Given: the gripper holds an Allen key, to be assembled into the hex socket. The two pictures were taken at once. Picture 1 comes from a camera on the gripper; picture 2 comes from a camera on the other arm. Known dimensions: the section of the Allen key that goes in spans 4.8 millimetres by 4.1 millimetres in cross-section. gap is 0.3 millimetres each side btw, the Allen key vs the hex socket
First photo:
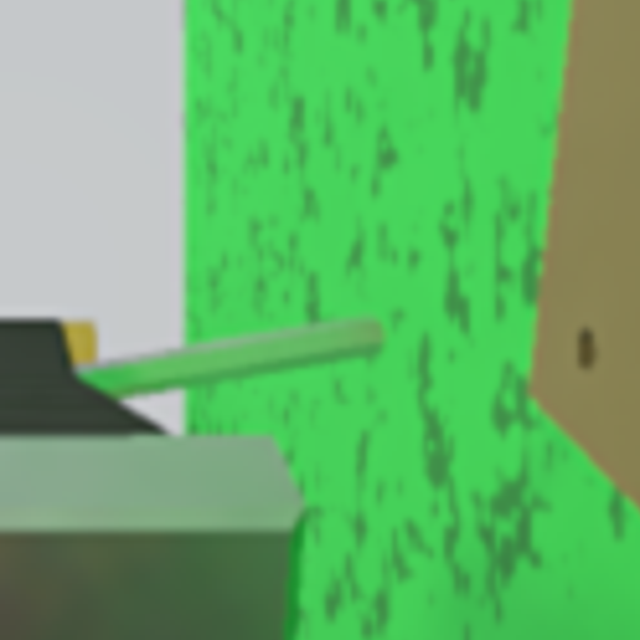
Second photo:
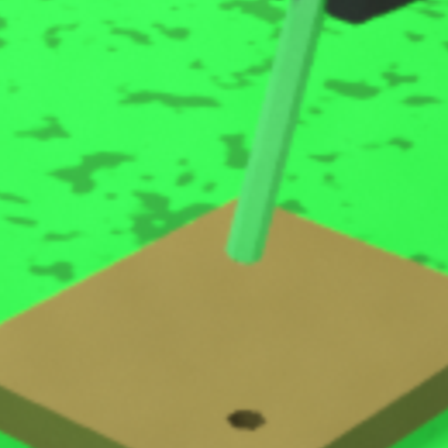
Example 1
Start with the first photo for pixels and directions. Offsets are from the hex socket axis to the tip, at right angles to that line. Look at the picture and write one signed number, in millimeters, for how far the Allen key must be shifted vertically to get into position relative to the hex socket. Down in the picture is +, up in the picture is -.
+1.8 mm
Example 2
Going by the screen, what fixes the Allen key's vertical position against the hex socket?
Bring it lower
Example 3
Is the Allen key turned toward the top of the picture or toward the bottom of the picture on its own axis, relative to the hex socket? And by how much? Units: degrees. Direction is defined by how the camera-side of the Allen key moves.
Hard to tell from this view: probably between 9° up and 30° down. I'd look again from closer, or from another side.
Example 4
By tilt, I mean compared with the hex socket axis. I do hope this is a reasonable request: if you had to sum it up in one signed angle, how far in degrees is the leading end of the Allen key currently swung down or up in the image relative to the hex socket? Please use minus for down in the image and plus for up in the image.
+10°
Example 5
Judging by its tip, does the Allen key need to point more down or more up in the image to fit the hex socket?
down
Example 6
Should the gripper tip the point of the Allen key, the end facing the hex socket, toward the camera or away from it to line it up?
Toward the camera
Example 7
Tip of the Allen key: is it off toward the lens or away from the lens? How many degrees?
Away from the lens, 5°
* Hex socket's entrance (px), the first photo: (586, 349)
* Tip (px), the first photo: (378, 333)
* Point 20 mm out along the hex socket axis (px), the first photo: (410, 350)
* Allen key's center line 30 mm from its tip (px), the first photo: (119, 379)
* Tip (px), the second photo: (242, 257)
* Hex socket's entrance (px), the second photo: (246, 419)
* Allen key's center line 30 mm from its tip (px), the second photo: (297, 45)
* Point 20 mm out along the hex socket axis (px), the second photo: (252, 288)
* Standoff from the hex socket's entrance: 23.8 mm
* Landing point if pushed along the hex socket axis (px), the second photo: (235, 414)
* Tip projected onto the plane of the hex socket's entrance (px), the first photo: (588, 333)
